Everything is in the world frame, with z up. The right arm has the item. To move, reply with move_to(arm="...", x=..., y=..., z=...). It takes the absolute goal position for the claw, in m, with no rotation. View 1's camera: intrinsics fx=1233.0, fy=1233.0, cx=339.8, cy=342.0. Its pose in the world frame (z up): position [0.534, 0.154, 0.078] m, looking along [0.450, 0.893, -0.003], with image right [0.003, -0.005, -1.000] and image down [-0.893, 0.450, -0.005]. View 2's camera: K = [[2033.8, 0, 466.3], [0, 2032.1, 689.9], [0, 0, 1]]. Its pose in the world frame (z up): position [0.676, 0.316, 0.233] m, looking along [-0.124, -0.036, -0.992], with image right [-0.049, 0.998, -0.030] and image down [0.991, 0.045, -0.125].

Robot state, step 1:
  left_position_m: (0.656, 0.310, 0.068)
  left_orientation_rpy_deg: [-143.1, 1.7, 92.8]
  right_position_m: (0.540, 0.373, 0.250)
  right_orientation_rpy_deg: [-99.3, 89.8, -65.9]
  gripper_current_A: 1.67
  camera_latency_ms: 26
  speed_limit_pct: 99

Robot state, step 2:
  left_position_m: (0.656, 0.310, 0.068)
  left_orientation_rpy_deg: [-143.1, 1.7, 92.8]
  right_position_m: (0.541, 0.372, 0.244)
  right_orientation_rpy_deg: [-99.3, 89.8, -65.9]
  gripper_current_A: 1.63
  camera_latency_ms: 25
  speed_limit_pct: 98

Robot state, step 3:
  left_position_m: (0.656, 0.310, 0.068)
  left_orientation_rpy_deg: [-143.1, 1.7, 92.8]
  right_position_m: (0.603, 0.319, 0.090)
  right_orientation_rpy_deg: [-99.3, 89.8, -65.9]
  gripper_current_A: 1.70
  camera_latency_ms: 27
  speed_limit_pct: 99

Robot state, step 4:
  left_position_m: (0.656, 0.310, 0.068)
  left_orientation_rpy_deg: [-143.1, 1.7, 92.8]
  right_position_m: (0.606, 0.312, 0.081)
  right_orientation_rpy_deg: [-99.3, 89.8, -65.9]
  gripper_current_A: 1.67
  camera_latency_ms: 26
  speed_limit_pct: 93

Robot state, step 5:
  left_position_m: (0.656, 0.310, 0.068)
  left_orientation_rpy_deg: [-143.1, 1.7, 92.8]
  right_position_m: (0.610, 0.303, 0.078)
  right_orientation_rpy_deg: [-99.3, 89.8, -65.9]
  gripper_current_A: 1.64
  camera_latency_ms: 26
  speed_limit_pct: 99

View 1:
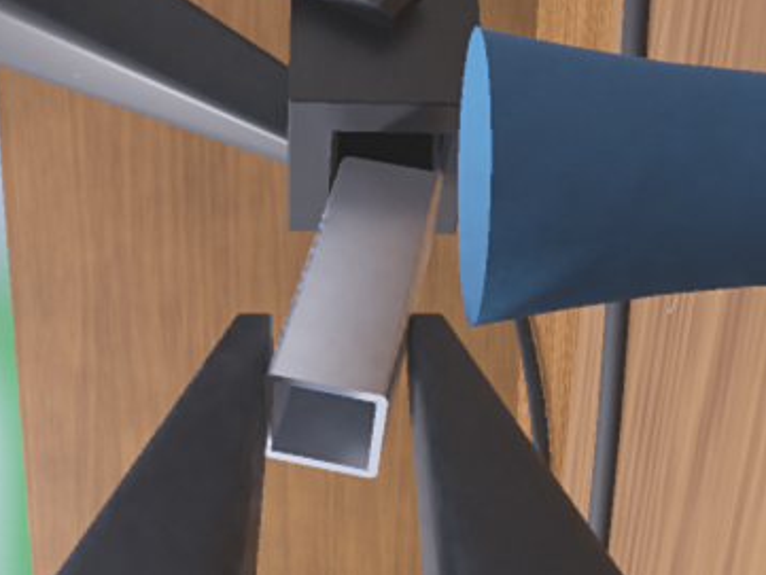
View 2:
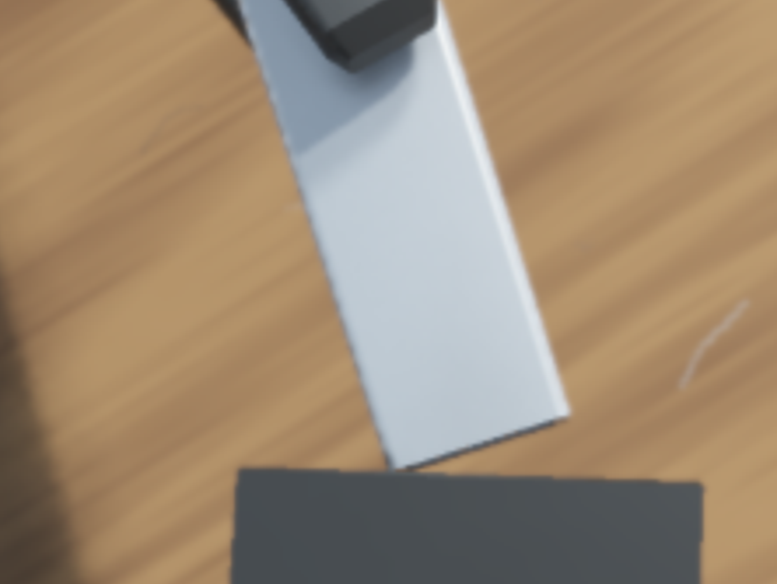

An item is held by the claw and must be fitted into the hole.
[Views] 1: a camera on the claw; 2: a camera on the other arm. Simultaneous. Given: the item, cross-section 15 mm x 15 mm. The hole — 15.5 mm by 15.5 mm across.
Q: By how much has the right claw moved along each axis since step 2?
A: (0.069, -0.069, -0.166)
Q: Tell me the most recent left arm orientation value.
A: [-143.1, 1.7, 92.8]
